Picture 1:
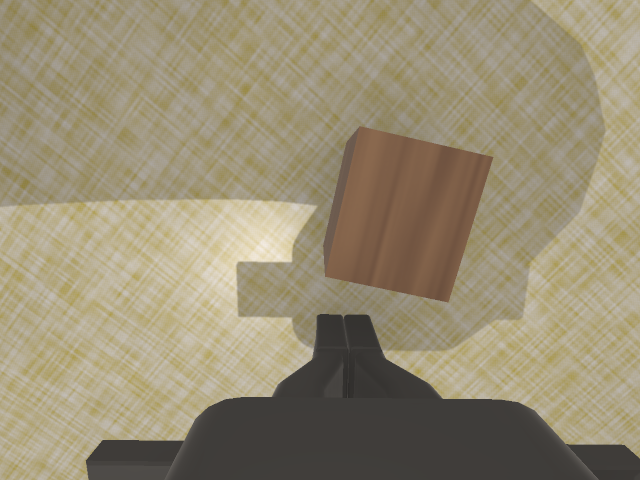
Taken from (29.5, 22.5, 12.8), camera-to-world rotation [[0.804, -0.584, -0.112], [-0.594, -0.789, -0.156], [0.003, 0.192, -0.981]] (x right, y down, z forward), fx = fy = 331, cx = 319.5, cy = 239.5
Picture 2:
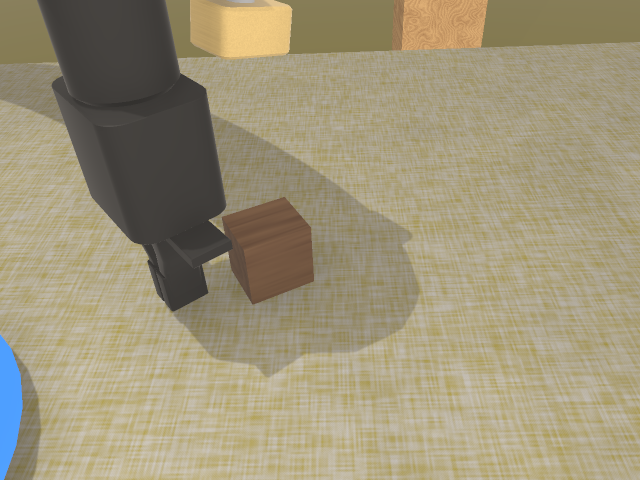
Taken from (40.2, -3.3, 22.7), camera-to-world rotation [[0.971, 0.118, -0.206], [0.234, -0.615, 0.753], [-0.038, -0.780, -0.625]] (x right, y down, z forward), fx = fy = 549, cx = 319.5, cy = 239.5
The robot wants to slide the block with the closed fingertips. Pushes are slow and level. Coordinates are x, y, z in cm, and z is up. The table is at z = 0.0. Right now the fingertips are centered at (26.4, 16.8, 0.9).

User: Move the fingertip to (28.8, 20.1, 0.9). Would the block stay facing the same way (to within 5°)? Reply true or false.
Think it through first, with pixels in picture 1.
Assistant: The push goes from (342, 341) to (341, 238).
In picture 1, it goes mostly up.
The center of mass is at (389, 210). Projected to the push's height, it's at (383, 207).
The push's line passes left of the center of mass.
Pushing up, left of the center of mass, turns it clockwise.
Answer: false
